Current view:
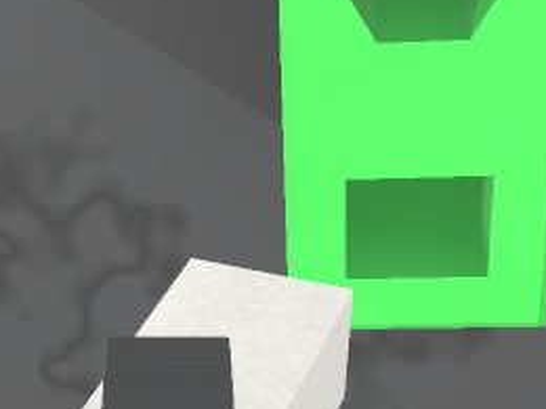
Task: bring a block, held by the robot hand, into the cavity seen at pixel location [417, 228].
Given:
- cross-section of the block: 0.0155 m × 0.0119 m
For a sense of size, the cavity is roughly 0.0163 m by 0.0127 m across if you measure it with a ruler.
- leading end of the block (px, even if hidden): (271, 324)
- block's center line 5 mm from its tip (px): (253, 352)
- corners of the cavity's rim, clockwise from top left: (345, 179), (494, 175), (487, 276), (345, 279)
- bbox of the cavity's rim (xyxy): [345, 175, 494, 279]
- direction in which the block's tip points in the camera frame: [0.38, -0.62, 0.69]
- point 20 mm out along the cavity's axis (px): (422, 321)
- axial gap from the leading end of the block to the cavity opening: 33.8 mm
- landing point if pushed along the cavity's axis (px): (285, 165)
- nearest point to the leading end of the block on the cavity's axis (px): (427, 396)

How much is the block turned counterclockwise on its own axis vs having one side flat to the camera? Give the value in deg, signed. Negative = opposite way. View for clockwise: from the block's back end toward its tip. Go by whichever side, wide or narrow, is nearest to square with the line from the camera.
24

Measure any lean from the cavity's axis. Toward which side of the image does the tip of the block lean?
Right

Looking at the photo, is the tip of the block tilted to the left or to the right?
To the right.

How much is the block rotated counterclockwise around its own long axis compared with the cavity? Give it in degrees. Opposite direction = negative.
-4

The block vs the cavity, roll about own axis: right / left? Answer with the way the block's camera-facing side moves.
right

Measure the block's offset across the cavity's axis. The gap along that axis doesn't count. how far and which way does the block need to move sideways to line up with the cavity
14.8 mm right

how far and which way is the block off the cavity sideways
14.8 mm left

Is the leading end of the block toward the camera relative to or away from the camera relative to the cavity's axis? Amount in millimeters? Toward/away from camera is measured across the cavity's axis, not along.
toward, 8.1 mm
